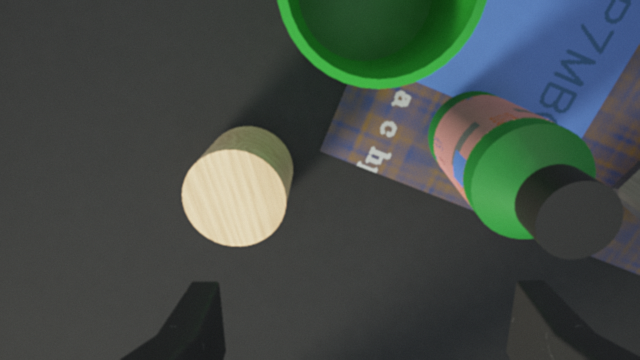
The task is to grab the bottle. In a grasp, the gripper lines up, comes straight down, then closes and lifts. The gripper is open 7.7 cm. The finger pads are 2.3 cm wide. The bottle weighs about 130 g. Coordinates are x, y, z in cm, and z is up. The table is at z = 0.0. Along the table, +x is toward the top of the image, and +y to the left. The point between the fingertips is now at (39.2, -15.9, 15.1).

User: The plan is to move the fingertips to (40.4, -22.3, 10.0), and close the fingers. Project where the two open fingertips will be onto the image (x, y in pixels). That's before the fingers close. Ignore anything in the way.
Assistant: (425, 204) and (639, 203)

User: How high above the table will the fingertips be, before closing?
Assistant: 10.0 cm

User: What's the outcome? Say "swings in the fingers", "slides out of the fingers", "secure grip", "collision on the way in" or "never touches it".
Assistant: secure grip
